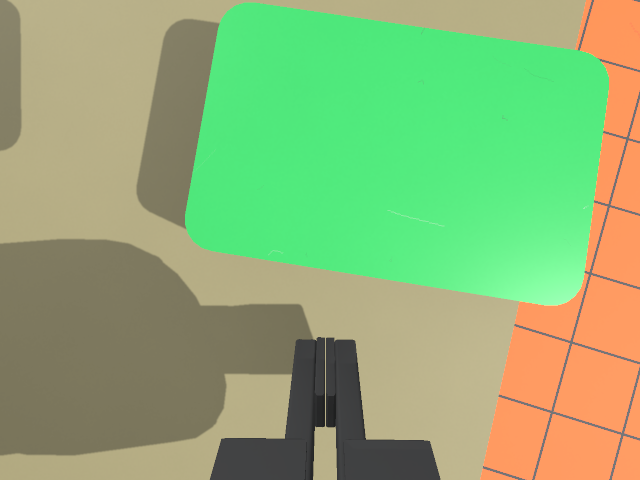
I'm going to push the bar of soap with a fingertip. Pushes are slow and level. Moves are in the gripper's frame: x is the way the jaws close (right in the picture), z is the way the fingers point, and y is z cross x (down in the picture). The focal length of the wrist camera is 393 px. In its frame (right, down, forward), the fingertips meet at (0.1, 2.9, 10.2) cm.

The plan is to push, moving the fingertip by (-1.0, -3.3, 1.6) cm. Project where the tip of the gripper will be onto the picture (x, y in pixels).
(286, 210)

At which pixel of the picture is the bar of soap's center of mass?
(387, 164)

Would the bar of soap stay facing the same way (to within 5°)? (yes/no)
no
